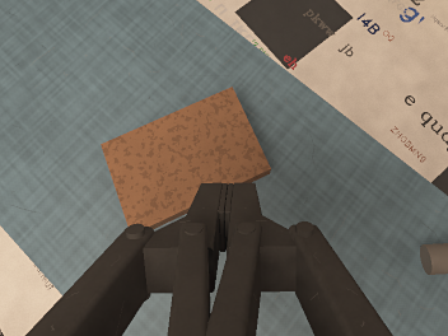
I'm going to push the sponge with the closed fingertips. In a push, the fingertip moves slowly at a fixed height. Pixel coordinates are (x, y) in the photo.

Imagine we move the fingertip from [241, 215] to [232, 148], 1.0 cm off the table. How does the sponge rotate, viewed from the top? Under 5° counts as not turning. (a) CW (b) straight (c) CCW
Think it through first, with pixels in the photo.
In the photo, it goes mostly up.
The center of mass is at [188, 159].
The push's line passes right of the center of mass.
Pushing up, right of the center of mass, turns it counterclockwise.
Answer: c
